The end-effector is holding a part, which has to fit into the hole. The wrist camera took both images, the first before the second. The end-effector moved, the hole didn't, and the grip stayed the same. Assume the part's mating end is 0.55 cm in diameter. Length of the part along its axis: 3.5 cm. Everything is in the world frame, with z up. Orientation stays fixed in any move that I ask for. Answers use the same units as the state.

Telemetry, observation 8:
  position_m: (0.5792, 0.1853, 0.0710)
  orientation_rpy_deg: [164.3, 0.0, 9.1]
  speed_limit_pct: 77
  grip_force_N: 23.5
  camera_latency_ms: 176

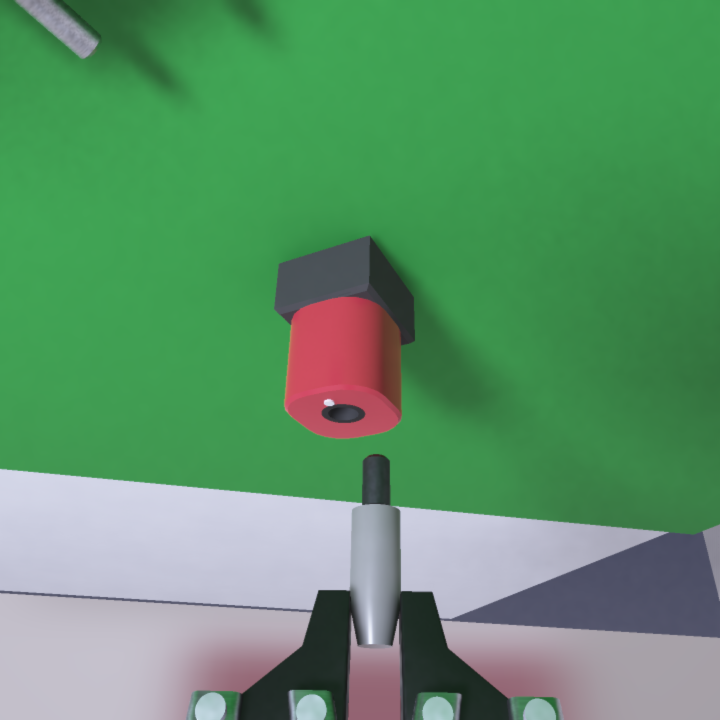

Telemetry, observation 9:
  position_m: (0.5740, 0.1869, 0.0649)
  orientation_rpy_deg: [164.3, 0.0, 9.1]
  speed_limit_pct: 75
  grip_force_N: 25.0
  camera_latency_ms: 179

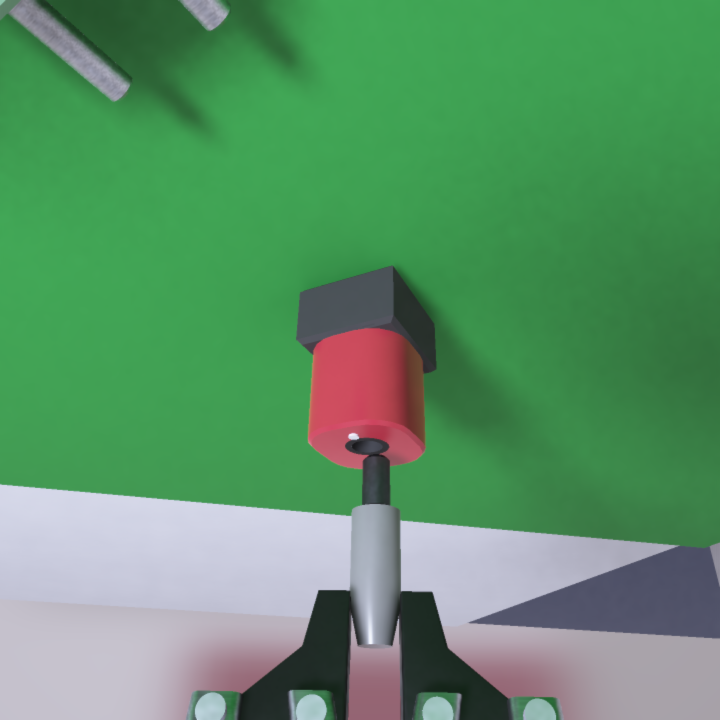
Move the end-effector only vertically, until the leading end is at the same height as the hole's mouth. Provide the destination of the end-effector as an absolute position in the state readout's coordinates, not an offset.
(0.5740, 0.1869, 0.0631)
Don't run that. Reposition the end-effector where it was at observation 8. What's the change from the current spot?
(0.0052, -0.0016, 0.0061)
